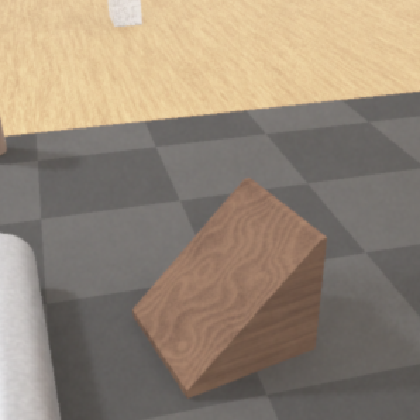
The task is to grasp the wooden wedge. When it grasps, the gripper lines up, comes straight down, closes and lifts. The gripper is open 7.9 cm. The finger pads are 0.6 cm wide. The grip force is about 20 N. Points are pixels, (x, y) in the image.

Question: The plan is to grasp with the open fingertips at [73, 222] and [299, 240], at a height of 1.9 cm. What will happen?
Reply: A finger catches its edge, and pushes it aside.
